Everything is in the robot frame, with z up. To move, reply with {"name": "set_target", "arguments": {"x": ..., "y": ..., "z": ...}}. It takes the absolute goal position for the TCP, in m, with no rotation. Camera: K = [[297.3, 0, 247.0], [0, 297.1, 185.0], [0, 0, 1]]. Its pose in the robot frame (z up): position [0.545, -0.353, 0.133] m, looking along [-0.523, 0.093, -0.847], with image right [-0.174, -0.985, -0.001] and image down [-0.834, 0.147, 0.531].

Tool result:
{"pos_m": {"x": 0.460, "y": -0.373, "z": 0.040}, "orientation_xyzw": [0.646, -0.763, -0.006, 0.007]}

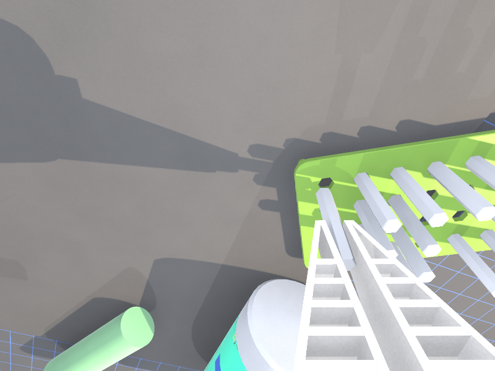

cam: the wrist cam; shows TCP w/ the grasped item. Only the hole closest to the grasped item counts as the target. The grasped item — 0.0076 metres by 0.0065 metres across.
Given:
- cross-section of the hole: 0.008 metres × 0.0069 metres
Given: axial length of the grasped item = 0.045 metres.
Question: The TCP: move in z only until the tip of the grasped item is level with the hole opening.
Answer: {"name": "set_target", "arguments": {"x": 0.460, "y": -0.373, "z": 0.034}}
